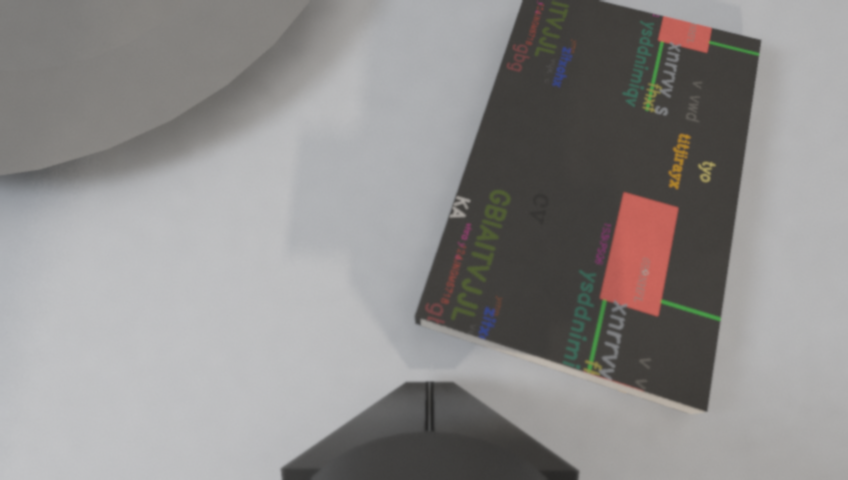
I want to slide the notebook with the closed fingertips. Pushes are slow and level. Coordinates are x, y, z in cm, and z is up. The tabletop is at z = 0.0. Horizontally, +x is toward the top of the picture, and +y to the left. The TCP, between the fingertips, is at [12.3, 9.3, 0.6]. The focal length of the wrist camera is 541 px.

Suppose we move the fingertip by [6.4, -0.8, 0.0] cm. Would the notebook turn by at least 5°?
Yes.

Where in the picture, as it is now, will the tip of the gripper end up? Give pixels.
[453, 194]
